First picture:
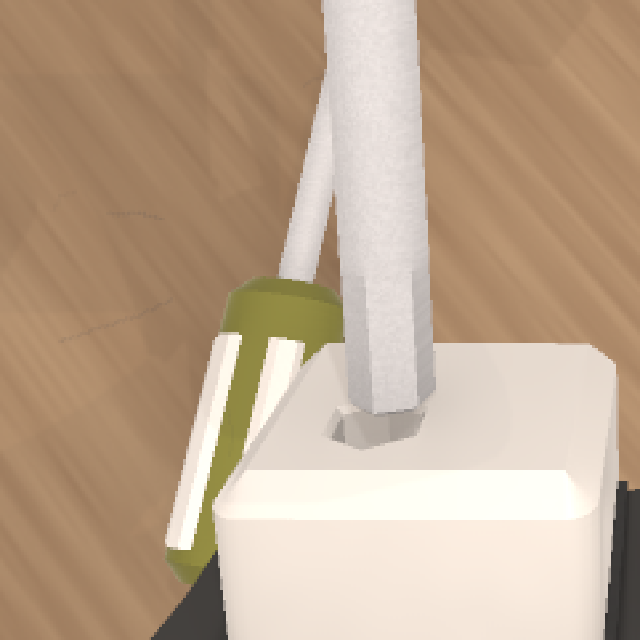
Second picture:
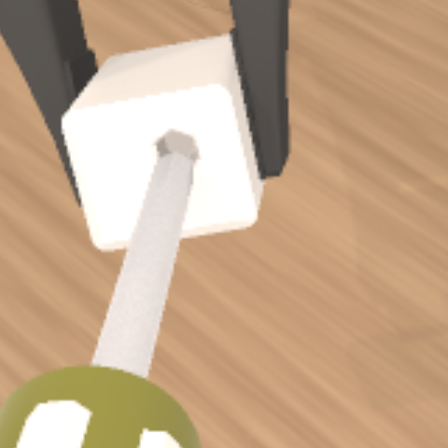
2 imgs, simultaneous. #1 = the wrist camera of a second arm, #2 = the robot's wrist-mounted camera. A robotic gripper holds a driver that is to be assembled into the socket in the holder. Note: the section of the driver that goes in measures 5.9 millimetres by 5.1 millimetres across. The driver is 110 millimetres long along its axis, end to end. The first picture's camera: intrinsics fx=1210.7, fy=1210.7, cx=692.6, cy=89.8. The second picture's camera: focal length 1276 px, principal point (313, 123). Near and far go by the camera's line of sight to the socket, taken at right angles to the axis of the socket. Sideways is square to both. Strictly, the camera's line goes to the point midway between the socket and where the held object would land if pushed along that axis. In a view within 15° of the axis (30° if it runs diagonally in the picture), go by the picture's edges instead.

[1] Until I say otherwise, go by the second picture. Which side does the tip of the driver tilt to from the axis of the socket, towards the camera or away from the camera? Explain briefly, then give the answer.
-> If it were straight, the driver would be seen about 21° from end-on
It's seen about 25° from end-on
Its rear end leans 25 - 21 = 4° away from the camera, so its tip points towards the camera
Answer: towards

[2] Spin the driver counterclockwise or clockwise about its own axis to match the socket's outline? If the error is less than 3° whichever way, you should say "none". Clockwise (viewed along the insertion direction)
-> counterclockwise
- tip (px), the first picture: (392, 400)
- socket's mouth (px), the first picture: (375, 420)
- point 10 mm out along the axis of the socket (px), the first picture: (365, 285)
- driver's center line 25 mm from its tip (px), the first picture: (372, 44)
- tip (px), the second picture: (175, 168)
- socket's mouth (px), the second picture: (176, 152)
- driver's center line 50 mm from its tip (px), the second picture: (120, 366)
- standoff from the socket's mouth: 0.3 mm
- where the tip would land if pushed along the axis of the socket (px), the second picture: (175, 168)
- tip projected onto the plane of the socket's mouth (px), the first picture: (393, 404)
